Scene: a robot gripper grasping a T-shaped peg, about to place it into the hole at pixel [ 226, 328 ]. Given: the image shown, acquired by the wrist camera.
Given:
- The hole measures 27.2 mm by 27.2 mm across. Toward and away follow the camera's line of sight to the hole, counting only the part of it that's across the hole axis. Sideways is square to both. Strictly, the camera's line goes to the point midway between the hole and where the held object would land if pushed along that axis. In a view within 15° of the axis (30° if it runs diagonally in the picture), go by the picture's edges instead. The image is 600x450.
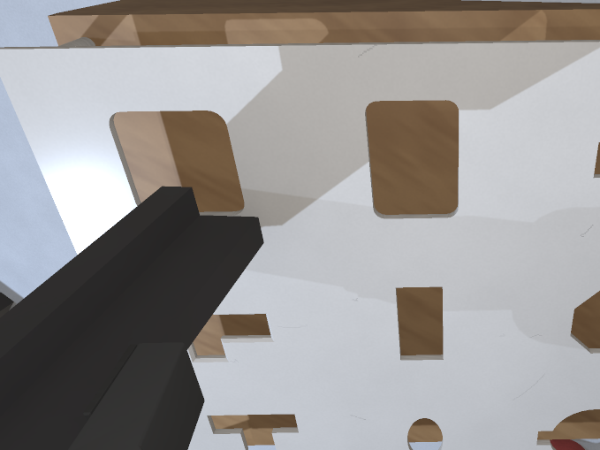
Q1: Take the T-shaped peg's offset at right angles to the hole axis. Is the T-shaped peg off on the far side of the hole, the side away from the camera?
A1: No
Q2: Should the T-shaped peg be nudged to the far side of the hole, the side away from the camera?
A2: Yes
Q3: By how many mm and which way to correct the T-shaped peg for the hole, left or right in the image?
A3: 16.2 mm right
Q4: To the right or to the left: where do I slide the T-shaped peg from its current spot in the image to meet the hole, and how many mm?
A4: To the right, 16.2 mm
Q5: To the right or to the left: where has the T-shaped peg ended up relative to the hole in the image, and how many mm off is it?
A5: To the left, 16.2 mm
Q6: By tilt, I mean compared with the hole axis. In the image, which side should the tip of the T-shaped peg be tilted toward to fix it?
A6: Left
